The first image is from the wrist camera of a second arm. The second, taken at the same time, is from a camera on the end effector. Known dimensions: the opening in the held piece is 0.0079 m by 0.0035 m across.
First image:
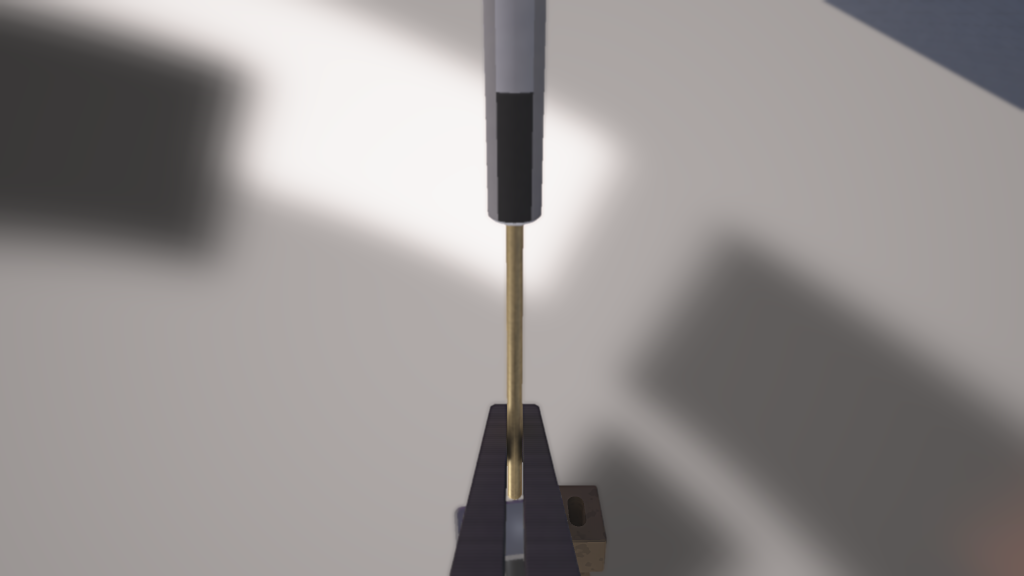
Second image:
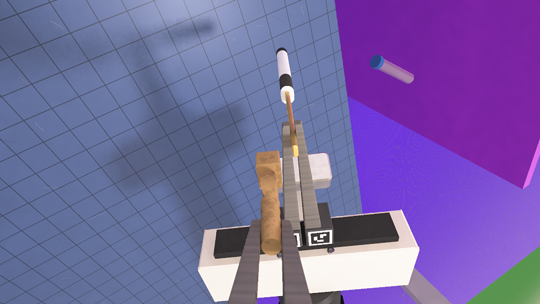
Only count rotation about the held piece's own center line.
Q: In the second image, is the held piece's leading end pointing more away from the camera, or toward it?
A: away
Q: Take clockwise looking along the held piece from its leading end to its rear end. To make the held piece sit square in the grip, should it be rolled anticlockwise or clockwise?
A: anticlockwise
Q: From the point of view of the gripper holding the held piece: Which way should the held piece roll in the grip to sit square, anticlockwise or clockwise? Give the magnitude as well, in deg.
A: clockwise, 7 degrees
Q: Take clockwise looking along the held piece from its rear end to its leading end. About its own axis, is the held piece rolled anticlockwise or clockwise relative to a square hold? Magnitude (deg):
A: anticlockwise, 7 degrees
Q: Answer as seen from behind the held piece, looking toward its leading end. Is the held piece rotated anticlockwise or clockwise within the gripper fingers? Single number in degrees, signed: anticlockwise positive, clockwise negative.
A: 7
